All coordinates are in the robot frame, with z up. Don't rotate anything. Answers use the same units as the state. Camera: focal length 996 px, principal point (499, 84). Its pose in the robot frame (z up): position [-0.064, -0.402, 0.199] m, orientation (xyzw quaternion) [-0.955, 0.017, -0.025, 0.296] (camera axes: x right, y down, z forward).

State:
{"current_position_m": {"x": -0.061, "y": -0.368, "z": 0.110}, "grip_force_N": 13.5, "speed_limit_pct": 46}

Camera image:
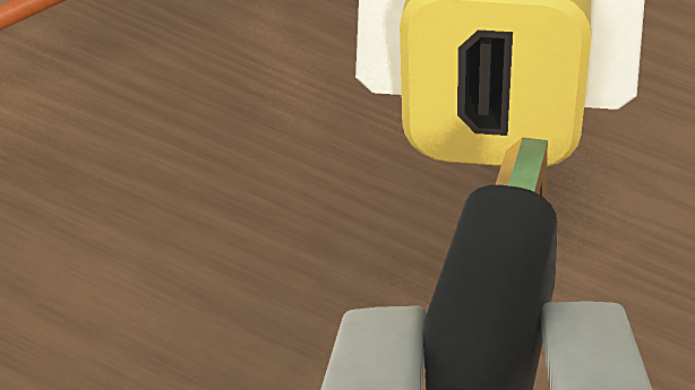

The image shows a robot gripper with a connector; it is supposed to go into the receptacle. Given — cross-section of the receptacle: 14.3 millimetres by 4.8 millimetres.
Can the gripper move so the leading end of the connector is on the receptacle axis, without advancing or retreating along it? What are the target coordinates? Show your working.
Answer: Now at {"x": -0.061, "y": -0.368, "z": 0.110}
Move by {"x": -0.006, "y": 0.000, "z": -0.001}
x: -0.061 - 0.006 = -0.067
y: -0.368 + 0.000 = -0.368
z: 0.110 - 0.001 = 0.109
So: {"x": -0.067, "y": -0.368, "z": 0.109}
